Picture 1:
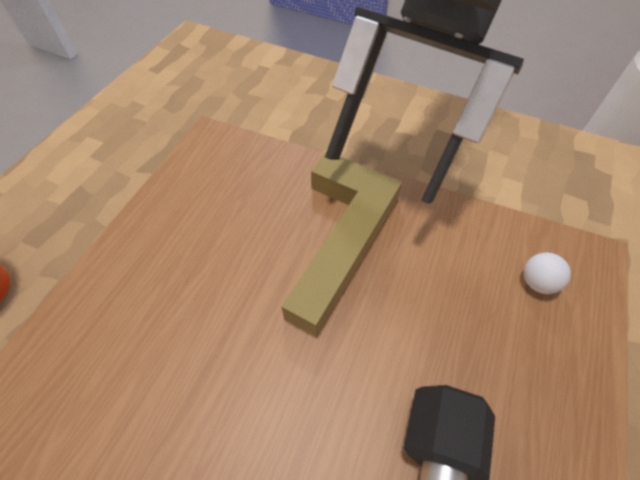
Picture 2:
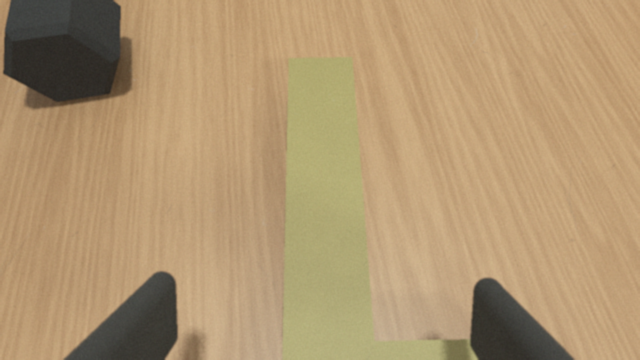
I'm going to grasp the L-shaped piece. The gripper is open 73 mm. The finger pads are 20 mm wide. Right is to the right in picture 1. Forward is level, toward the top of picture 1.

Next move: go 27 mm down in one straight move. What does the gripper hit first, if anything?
The L-shaped piece
